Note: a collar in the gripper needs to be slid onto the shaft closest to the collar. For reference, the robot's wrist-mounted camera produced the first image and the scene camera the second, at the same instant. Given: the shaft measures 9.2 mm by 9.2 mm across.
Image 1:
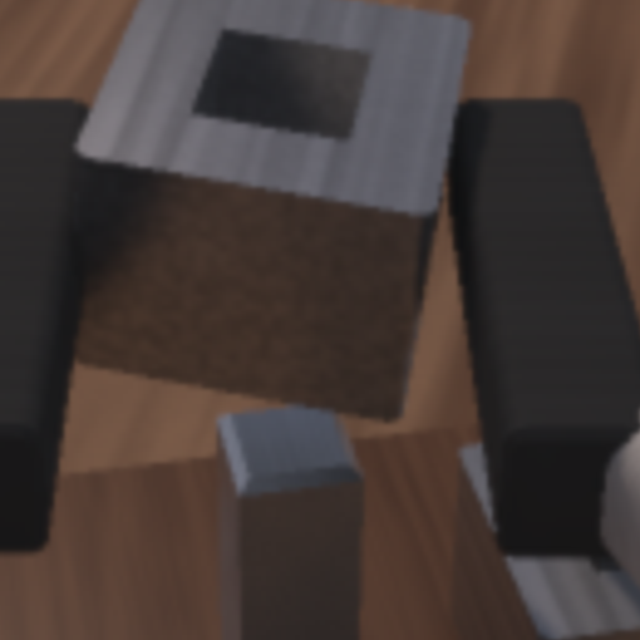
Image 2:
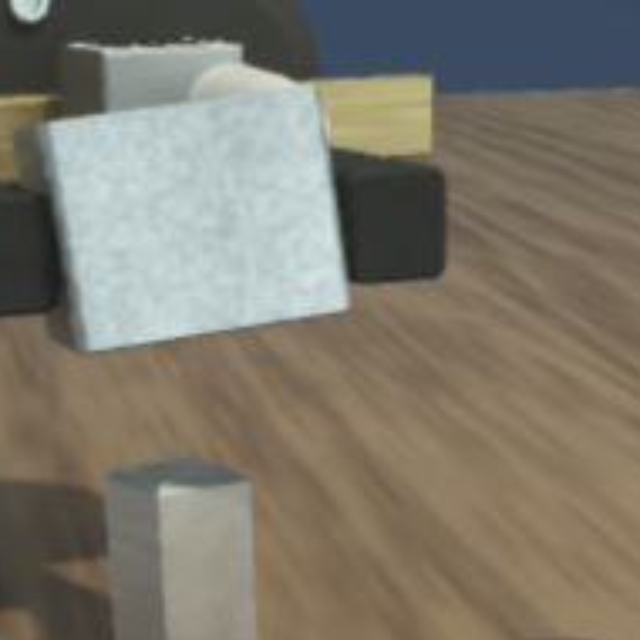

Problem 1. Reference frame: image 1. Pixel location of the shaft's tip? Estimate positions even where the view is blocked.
(289, 438)
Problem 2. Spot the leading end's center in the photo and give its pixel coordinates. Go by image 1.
(263, 288)
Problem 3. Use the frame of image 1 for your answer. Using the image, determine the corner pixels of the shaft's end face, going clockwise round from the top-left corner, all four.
(230, 413), (327, 402), (349, 464), (248, 477)
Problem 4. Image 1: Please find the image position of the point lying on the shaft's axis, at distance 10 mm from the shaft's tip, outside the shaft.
(289, 327)
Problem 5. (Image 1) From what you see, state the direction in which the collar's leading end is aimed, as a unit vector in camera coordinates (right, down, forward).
[-0.05, 0.80, 0.60]
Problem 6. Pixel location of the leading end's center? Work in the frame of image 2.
(194, 326)
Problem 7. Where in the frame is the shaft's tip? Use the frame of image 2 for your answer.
(175, 469)
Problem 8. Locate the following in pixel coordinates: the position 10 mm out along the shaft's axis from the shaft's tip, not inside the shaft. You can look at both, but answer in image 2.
(169, 353)
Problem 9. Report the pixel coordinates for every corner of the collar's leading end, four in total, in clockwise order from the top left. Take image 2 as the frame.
(47, 340), (296, 299), (355, 312), (79, 357)
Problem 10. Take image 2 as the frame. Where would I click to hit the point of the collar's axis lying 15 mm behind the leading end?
(165, 143)
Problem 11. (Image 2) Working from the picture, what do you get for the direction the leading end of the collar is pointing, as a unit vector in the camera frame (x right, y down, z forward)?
[0.14, 0.95, 0.28]
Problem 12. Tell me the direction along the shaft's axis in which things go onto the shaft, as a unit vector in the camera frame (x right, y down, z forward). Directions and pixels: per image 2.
[0.02, 0.93, 0.35]
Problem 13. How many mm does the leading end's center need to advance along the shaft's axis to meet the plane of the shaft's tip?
12.3 mm
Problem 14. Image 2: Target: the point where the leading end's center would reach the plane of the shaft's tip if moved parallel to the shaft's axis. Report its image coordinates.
(202, 470)
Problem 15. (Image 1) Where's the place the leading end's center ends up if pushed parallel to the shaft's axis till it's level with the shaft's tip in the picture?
(263, 425)
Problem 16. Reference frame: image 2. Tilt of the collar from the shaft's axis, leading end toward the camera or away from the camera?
toward
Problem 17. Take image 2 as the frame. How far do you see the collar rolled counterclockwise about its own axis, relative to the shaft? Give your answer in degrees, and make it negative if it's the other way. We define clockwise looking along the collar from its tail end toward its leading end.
-21
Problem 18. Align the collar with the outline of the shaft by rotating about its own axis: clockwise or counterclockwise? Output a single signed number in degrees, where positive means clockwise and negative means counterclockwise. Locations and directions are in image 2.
-21
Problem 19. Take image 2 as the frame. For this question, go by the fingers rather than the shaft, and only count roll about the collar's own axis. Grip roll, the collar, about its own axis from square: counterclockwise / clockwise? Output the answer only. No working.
clockwise
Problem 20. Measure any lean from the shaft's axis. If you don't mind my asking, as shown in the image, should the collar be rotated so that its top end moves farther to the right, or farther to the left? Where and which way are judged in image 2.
Its top end should move 6° farther to the right.
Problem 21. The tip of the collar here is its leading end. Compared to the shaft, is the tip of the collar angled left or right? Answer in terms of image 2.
Right.
